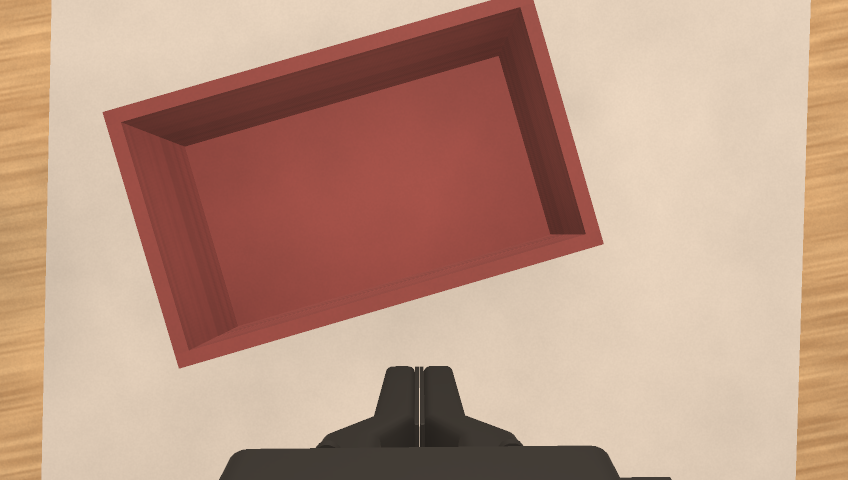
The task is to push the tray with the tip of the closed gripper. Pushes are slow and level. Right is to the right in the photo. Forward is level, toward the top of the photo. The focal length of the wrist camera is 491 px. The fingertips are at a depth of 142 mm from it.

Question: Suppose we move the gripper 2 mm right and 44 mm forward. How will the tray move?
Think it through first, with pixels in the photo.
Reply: The push goes from (419, 386) to (427, 235).
In the photo, it goes mostly up.
The center of mass is at (364, 187). Projected to the push's height, it's at (358, 181).
The push's line passes right of the center of mass.
Pushing up, right of the center of mass, turns it counterclockwise.
Answer: It slides, and turns counterclockwise by about 10° (seen from above).
